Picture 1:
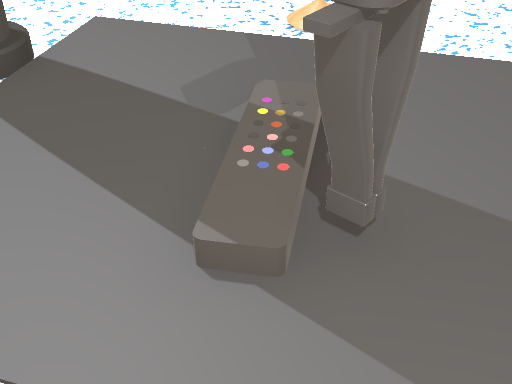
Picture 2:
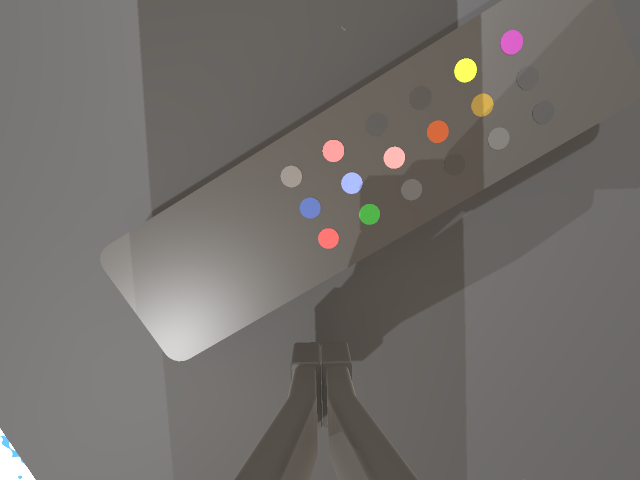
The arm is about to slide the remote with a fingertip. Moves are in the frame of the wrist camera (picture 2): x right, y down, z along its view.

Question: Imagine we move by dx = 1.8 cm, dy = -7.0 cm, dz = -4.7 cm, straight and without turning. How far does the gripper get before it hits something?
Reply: All the way

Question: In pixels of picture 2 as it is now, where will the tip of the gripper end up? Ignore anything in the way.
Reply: (398, 156)
